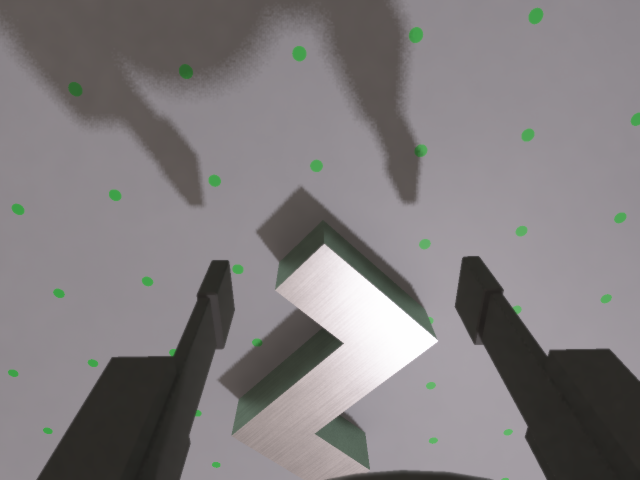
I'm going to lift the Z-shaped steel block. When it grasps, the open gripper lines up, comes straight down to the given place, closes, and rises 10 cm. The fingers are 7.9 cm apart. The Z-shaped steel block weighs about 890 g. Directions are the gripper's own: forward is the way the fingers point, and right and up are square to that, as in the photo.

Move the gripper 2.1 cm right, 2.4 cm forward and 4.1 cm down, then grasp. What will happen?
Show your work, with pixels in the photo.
Open fingertips: [299, 334] and [477, 331]
Their height above the table: 1.3 cm
Way in: clear.
The fingers overlap it by 0.9 cm from their tips.
Width at the pads: 5.0 cm
Once gripped, the pads press on it about 20° from head-on.
Weight: about 890 g
Center of mass: [327, 373], 3.2 cm horizontally from the middle of where it's gripped
The pads can hold that.
Answer: It's held firmly, and lifts cleanly.

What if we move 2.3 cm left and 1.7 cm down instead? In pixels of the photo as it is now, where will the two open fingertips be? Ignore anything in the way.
[173, 325] and [389, 321]

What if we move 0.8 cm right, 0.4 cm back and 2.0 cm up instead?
[250, 239] and [495, 236]
